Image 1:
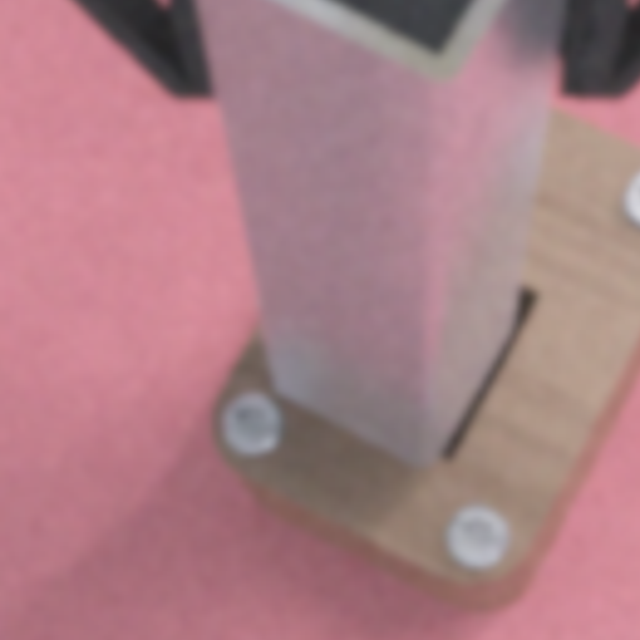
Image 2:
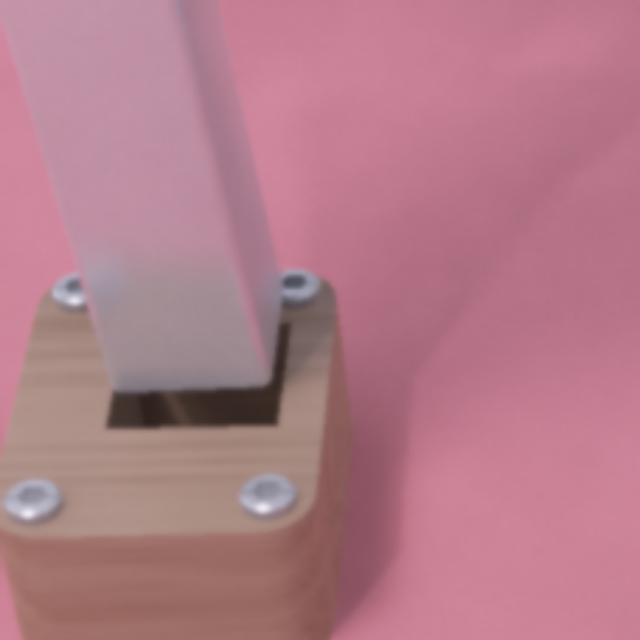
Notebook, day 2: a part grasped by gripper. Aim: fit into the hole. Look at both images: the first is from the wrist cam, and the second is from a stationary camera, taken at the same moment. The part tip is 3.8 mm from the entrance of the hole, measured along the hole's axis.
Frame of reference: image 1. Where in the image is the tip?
[393, 353]
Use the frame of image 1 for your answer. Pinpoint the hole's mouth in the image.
[411, 336]
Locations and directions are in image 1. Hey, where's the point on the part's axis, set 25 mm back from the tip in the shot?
[392, 264]
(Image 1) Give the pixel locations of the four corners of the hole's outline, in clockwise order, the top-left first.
[371, 213], [541, 294], [451, 462], [281, 378]
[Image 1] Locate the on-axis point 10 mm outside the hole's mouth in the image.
[403, 308]
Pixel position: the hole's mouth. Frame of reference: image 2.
[200, 375]
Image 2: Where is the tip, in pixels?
[199, 334]
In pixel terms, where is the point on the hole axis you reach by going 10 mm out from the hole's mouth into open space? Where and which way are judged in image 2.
[189, 312]
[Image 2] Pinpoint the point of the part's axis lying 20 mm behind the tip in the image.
[167, 214]
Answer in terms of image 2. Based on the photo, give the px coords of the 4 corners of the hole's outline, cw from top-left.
[124, 326], [291, 323], [278, 426], [104, 429]
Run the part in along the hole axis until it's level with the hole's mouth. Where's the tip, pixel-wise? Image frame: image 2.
[203, 358]
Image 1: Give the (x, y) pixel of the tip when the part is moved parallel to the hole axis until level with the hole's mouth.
[396, 363]
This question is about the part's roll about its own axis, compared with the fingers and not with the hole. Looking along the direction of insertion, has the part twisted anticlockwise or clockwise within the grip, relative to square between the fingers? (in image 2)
clockwise
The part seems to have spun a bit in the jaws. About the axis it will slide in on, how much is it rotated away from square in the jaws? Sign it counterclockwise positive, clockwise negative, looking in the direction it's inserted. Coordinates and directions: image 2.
-29°
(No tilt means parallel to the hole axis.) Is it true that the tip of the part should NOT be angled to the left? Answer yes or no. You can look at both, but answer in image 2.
no
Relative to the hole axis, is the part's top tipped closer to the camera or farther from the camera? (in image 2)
Closer
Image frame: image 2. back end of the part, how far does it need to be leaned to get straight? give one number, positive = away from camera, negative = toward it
+5°
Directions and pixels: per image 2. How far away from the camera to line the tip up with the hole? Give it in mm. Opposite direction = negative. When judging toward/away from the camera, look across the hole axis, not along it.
-3.4
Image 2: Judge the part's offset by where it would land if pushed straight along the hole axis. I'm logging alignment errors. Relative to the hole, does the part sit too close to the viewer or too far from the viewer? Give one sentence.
It sits too far from the viewer.
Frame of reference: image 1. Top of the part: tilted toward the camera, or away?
Away
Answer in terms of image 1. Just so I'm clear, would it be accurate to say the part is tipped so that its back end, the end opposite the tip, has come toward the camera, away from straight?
No
